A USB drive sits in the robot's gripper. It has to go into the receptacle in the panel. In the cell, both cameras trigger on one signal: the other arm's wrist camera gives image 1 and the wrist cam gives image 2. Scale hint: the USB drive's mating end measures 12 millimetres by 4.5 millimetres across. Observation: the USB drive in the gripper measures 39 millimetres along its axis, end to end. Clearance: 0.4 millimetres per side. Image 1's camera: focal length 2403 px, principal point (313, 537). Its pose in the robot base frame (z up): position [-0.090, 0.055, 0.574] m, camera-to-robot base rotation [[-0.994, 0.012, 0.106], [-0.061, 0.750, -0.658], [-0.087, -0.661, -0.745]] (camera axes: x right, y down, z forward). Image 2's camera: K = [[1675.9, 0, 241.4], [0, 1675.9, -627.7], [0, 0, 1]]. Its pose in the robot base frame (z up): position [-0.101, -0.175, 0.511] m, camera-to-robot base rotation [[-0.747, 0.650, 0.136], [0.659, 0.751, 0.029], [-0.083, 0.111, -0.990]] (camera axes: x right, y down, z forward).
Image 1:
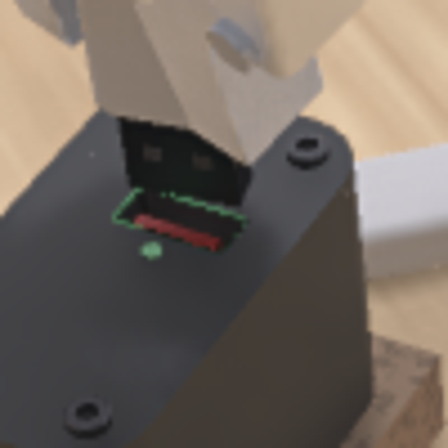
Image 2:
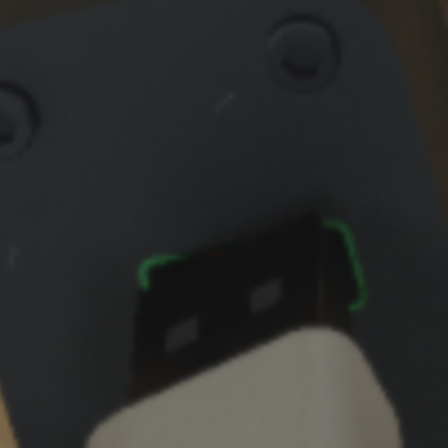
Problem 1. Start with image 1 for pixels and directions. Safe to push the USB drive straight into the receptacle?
No. Swing the USB drive's tail end 5° away from the camera, pivoting on its tip. Twist it 11° clockwise, as seen from its tail end. Shift the USB drive 2 mm left and 2 mm towards the camera. Then slide it straight in.
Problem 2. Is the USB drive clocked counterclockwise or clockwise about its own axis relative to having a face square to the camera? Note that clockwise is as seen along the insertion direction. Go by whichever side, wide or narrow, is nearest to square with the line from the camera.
clockwise
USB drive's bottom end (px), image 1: (190, 183)
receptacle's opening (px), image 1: (180, 219)
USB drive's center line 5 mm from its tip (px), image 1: (185, 147)
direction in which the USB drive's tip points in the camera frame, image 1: [0.06, 0.59, 0.80]
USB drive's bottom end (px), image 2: (241, 278)
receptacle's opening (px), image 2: (252, 283)
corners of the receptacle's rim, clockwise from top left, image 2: (142, 265), (341, 223), (364, 302), (165, 342)
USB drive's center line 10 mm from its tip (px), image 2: (241, 405)
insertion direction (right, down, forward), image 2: [0.08, -0.11, 0.99]
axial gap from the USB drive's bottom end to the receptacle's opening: 3 mm
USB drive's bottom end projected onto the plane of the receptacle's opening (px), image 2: (245, 247)
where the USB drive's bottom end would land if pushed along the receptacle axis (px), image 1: (194, 205)
